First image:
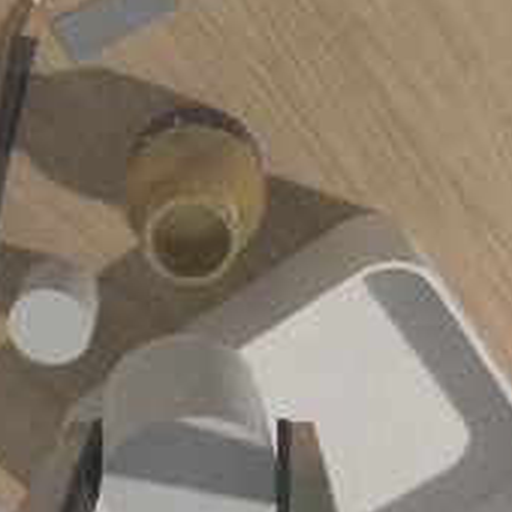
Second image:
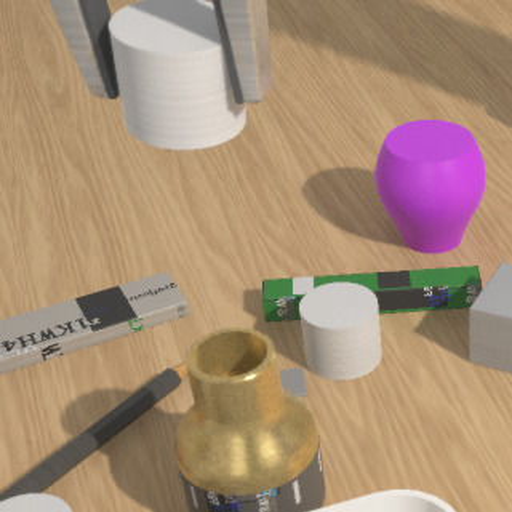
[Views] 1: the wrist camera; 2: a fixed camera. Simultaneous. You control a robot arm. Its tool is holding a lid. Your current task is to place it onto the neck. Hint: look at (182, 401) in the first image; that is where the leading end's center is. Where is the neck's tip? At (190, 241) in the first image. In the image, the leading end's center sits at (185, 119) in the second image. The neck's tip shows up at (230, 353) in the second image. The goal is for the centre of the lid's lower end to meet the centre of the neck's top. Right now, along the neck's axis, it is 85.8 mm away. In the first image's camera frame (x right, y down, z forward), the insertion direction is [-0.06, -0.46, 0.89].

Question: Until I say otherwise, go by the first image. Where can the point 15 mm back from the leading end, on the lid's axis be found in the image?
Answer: (186, 444)
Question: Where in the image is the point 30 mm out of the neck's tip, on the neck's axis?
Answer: (188, 285)
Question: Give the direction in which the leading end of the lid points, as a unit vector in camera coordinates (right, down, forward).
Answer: [-0.15, -0.47, 0.87]
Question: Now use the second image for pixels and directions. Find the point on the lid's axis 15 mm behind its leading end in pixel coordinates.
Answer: (180, 70)
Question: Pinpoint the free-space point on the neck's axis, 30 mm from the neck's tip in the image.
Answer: (216, 280)
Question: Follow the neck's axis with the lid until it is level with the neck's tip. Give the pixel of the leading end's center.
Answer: (230, 353)
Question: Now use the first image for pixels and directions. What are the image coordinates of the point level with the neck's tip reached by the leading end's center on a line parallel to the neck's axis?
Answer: (190, 241)
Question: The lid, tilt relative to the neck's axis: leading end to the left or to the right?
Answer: Left
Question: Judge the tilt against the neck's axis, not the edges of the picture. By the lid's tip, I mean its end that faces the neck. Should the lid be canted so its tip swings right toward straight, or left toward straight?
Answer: Right
